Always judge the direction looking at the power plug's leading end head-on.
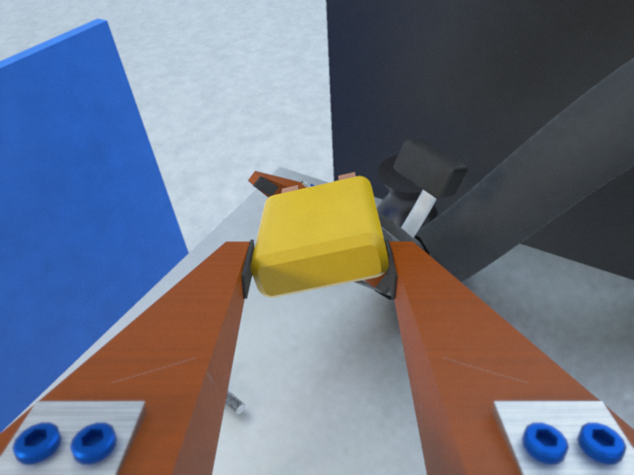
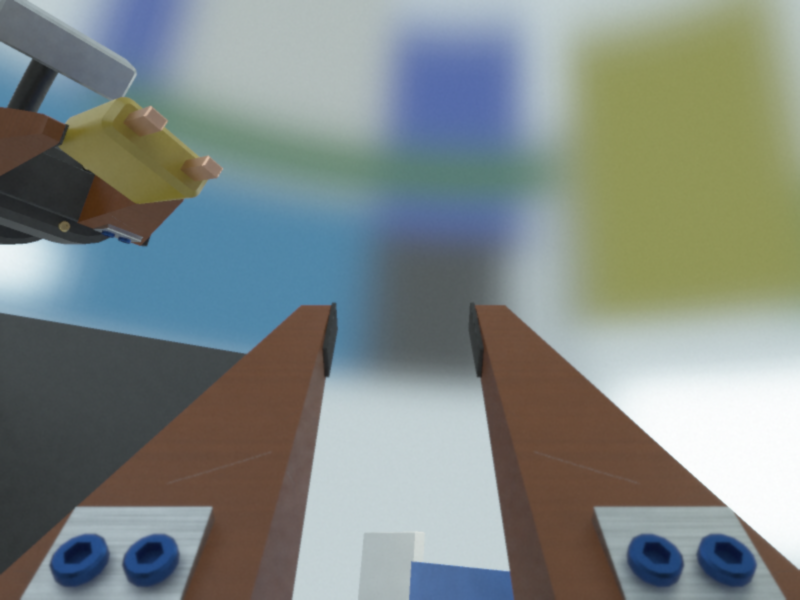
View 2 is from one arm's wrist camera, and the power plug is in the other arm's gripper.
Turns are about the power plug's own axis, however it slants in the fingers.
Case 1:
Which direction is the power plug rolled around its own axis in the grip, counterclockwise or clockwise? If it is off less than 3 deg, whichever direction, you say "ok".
clockwise

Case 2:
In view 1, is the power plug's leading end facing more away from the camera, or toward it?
away
